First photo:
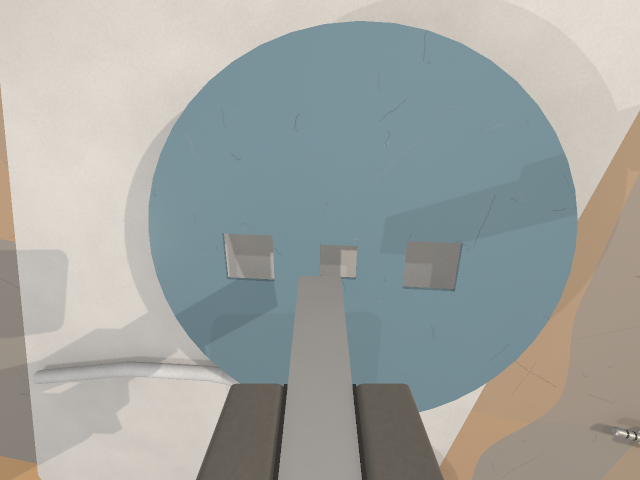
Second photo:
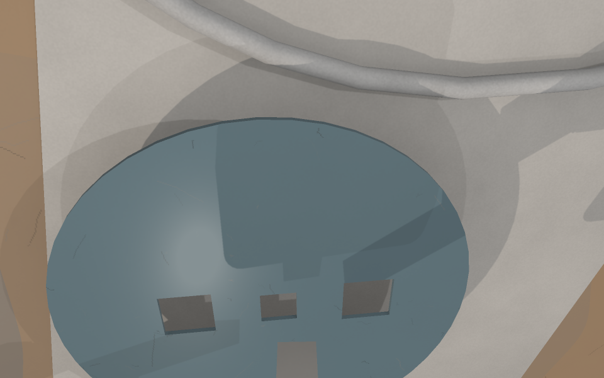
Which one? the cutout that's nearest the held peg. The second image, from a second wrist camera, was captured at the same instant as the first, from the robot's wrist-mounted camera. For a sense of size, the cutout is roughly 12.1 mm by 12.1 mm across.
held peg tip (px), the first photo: (320, 293)
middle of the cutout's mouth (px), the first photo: (338, 262)
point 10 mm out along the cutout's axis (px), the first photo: (336, 276)
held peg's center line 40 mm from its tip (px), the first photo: (319, 427)
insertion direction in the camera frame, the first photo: [0.10, -0.36, 0.93]
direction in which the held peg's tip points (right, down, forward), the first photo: [0.00, -0.44, 0.90]
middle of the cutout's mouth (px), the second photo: (278, 307)
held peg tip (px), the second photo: (297, 355)
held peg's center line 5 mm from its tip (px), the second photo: (297, 369)
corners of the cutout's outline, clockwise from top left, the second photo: (259, 295), (296, 292), (297, 318), (261, 321)
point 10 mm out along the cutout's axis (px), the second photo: (281, 330)
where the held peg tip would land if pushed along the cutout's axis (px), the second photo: (290, 305)
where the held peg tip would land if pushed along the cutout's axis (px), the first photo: (326, 262)
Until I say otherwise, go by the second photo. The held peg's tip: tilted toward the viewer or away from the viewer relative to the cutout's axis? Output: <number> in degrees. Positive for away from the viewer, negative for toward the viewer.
+5
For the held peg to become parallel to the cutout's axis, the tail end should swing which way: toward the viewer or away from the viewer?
away
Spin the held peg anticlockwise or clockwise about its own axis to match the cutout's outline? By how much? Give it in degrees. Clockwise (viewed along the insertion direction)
0 degrees
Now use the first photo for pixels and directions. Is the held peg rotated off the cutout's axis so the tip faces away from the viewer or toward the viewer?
toward
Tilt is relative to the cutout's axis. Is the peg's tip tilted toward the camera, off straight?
Yes.
